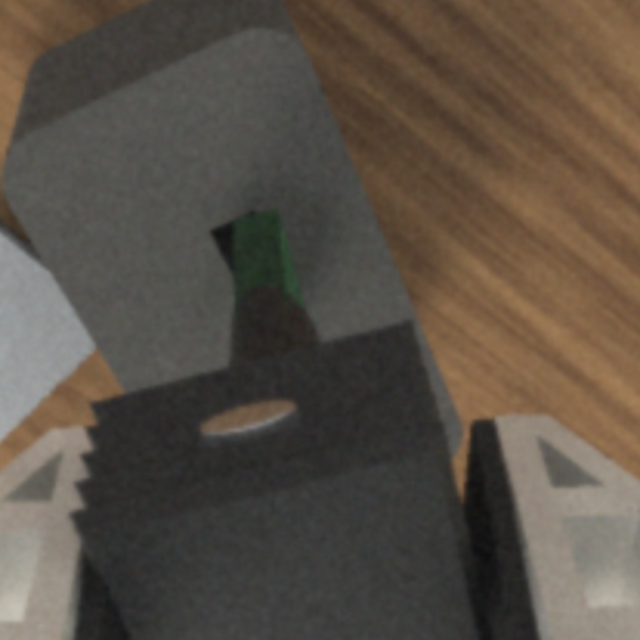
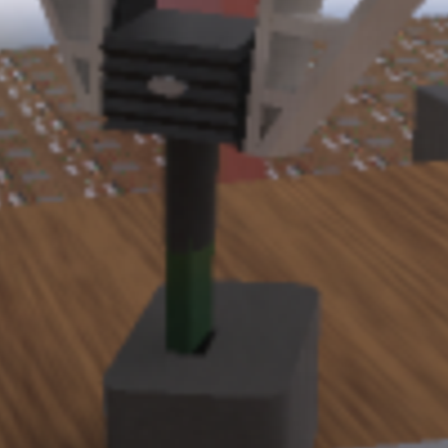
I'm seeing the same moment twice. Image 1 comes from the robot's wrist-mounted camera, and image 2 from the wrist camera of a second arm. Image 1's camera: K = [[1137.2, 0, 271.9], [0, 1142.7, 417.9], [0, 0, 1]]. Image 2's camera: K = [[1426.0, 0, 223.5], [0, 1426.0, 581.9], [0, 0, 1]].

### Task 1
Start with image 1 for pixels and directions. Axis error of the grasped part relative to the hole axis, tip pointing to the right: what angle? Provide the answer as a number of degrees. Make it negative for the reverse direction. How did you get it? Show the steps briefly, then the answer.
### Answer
Tip at (271, 266)
50 mm back along its center line: (293, 529)
If it were straight, that would be at (333, 534)
The difference has a component of 37.8 px to the left
At about 12.44 px/mm, that's 37.8 / 12.44 = 3.0 mm
Its back end leans asin(3.0 / 50) = 3° that way, so its tip points to the right
So: 3
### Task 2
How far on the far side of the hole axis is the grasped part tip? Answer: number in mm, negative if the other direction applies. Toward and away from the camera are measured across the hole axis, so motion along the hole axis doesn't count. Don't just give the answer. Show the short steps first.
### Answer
Image 1: tip at (271, 266), hole at (257, 272)
Image 2: tip at (189, 340), hole at (198, 342)
Let g be the gap along the axis, d the offset away from image 1's camera, and s the offset to the right in image 1
s ≈ 1.7 mm
In image 1 it looks -0.4 mm out along the axis: 0.44 g + 0.9 d - 0.01 s = -0.4
In image 2 it looks 0.5 mm out along the axis: 0.93 g + 0.34 d + 0.15 s = 0.5
Solving: g = 0.5 mm, d = -0.7 mm
So: -0.7
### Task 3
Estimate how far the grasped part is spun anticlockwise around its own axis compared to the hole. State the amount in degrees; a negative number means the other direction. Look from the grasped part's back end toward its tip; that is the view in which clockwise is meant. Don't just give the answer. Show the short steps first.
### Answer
Across its tip, its midline runs from (250, 272) to (291, 261)
Matched to the hole, that would run from (251, 274) to (290, 258)
So it's rolled about 9° clockwise
So: -9
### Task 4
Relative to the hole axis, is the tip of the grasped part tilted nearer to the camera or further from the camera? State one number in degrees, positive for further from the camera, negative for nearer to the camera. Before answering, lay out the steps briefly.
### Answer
If it were straight, the grasped part would be seen about 26° from end-on
It's seen about 25° from end-on
Its back end leans 26 - 25 = 1° nearer to the camera, so its tip points further from the camera
So: 1
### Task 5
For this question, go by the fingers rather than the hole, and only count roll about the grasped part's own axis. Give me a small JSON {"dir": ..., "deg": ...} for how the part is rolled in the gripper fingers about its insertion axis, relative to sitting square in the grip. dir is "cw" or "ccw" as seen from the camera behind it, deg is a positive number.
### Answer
{"dir": "ccw", "deg": 13}
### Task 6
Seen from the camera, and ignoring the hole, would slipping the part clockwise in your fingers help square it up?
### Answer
Yes
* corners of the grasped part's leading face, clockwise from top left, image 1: (234, 220), (276, 208), (305, 310), (265, 321)
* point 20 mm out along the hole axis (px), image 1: (274, 357)
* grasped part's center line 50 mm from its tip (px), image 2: (192, 91)
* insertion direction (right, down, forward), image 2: [0.02, 0.85, 0.52]
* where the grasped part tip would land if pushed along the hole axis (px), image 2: (189, 342)
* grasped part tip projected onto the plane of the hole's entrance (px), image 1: (270, 264)
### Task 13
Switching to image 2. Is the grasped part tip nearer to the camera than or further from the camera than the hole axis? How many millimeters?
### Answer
further, 0.2 mm
